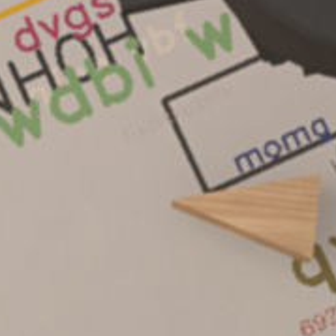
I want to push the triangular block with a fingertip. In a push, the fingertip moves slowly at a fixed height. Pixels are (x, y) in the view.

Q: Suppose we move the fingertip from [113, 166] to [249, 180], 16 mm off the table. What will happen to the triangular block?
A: It slides along with almost no turn.
